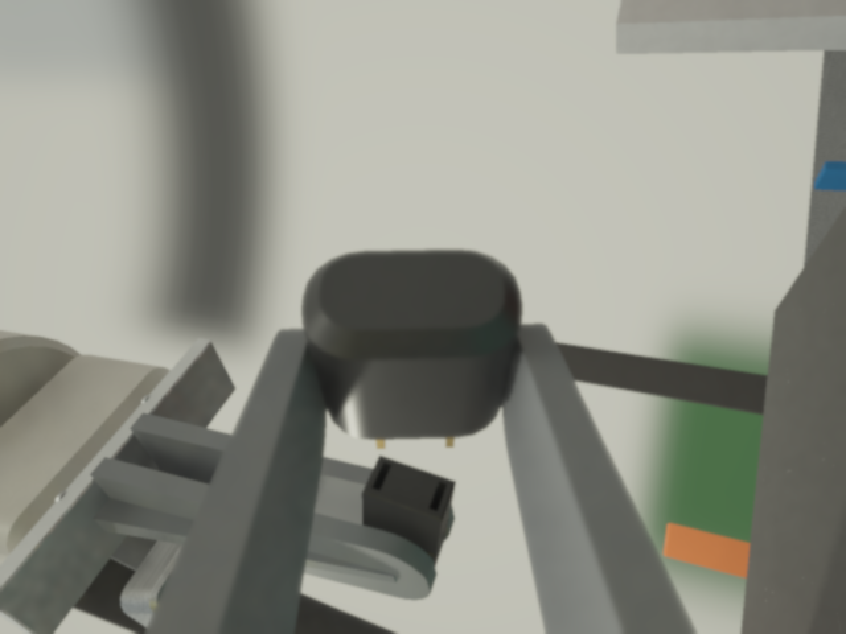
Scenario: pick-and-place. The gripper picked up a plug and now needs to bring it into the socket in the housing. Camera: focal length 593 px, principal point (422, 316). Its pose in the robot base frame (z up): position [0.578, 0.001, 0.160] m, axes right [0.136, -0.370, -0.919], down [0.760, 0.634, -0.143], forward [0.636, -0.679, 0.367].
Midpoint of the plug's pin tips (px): (415, 433)
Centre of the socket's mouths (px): (409, 486)
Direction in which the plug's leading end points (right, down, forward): [0.00, 0.58, 0.81]
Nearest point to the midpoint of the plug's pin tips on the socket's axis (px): (414, 433)
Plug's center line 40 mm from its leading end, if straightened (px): (430, 271)
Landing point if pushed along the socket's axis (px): (410, 486)

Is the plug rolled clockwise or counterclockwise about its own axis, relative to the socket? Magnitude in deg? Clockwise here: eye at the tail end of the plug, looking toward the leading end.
Counterclockwise, 21°

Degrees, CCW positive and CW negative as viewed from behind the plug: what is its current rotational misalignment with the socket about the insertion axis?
21°

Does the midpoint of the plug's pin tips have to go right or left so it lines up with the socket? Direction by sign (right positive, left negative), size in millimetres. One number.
-0.1

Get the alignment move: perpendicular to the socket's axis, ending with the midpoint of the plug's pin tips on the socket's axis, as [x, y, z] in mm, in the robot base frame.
[0.0, 0.0, 0.1]

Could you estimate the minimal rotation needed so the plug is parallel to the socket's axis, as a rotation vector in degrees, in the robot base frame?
[-2, 0, 10]

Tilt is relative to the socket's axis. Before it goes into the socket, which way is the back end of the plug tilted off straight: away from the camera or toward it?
The back end is tilted 10° toward the camera.

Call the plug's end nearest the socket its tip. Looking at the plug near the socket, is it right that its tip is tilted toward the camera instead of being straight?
No

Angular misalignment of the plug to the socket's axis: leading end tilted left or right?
Right

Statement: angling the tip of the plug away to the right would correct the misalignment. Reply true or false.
false
